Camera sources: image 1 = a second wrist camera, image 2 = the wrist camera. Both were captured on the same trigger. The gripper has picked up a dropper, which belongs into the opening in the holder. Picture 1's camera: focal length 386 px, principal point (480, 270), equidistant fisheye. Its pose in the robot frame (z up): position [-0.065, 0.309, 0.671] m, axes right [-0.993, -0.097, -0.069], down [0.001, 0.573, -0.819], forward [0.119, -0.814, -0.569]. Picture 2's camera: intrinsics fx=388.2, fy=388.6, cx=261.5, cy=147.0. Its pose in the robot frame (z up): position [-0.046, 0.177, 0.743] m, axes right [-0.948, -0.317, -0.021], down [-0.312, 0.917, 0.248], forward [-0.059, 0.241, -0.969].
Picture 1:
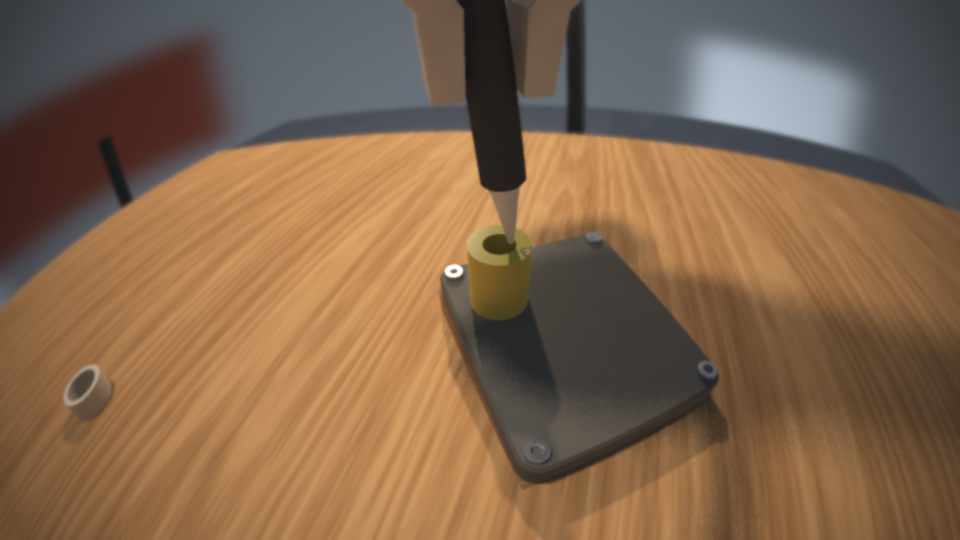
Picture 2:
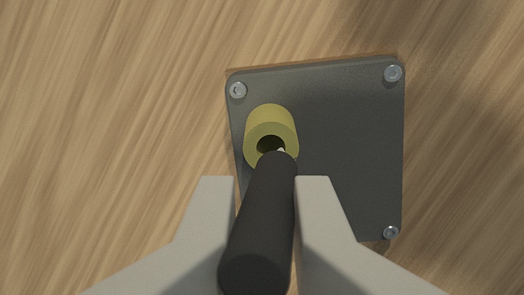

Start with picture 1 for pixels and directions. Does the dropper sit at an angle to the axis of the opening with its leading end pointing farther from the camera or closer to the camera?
Closer
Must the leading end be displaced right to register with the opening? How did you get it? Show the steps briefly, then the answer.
Leading end at (511, 242), opening at (499, 244)
Gap along the axis ≈ 0.3 mm
Pushed straight in, it lands at (511, 243)
Its miss has a component of 11.8 px right
Scale that way ≈ 3.32 px/mm
Offset = 11.8 / 3.32 = 3.6 mm
So: No
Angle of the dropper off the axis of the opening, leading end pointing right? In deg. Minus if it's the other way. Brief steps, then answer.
Leading end at (511, 242)
50 mm back along its center line: (488, 74)
If it were straight, that would be at (514, 75)
The difference has a component of 25.9 px left
At about 4.2 px/mm, that's 25.9 / 4.2 = 6.2 mm
Its back end leans asin(6.2 / 50) = 7° that way, so its leading end points right
So: +7
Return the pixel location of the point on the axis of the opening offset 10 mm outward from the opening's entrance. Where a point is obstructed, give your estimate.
(499, 216)
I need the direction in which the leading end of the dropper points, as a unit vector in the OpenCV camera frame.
[0.15, 0.77, 0.62]
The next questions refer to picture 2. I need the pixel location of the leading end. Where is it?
(281, 149)
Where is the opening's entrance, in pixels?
(270, 148)
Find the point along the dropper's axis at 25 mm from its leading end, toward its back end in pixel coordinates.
(275, 175)
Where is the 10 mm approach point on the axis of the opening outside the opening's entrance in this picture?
(271, 159)
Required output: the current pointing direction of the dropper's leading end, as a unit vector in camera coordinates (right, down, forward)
[0.11, -0.29, 0.95]
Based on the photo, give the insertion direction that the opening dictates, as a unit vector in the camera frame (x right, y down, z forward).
[0.01, -0.37, 0.93]
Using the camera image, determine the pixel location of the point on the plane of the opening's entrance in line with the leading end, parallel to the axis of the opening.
(281, 149)
